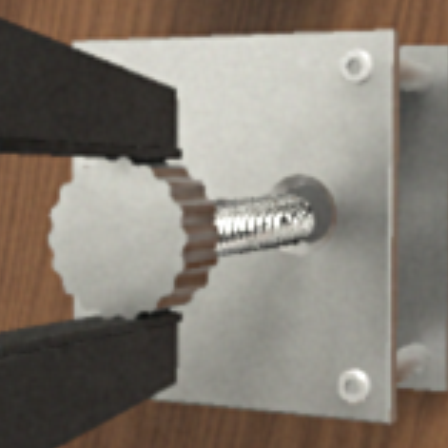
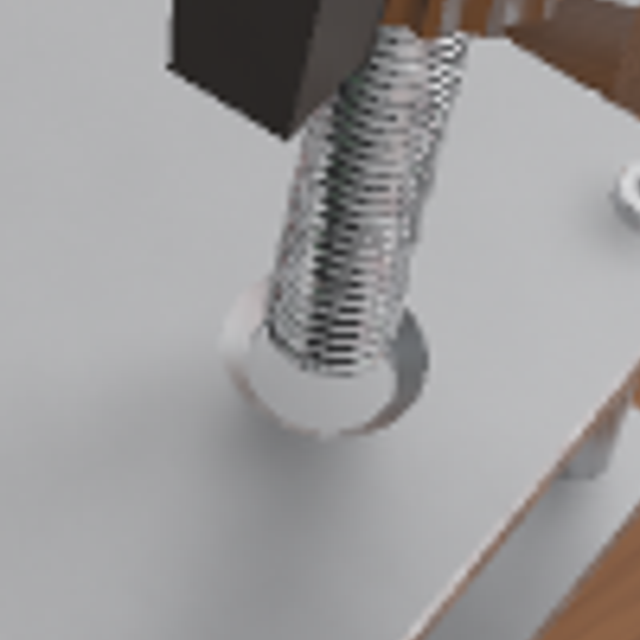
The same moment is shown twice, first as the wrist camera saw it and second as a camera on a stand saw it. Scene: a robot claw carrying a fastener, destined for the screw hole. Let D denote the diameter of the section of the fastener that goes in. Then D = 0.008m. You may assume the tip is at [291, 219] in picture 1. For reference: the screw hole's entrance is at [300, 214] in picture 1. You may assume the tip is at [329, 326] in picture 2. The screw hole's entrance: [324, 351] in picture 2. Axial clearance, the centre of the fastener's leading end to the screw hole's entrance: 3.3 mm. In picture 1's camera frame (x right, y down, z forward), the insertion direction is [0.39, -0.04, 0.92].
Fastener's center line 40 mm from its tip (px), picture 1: [150, 235]
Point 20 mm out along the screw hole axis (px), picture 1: [239, 221]
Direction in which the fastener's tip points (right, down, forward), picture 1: [0.39, -0.03, 0.92]
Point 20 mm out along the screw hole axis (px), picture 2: [371, 152]
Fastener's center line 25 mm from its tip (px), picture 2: [390, 68]
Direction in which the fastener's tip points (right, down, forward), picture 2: [-0.05, 0.66, 0.75]
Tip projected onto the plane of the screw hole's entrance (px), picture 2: [321, 358]
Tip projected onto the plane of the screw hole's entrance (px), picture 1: [300, 218]

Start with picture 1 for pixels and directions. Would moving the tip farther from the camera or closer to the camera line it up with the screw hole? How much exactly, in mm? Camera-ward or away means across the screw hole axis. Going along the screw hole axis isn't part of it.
Farther, 0.1 mm

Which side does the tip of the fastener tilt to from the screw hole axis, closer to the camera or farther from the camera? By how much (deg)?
0 degrees
